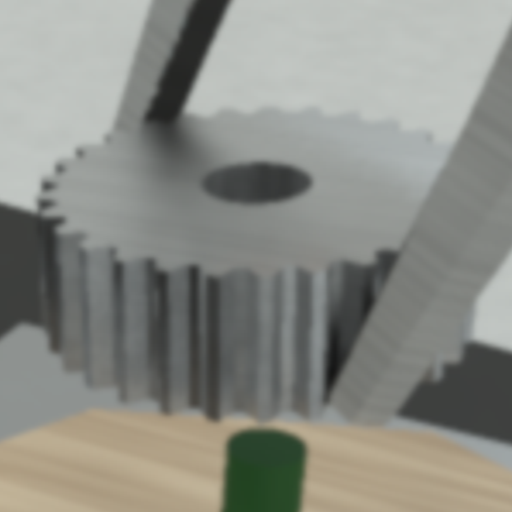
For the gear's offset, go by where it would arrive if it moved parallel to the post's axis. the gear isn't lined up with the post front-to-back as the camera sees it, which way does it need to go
forward, toward the camera
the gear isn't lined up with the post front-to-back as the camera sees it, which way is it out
back, away from the camera
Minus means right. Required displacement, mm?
-2.8 mm
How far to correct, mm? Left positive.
-2.8 mm
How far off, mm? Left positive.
2.8 mm
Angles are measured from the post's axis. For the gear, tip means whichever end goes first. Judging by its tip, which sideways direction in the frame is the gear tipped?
Right
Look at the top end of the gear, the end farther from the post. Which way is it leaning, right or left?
Left
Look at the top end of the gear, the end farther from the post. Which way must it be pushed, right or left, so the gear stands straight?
Right
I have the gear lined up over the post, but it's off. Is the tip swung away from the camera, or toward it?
Away from the camera.
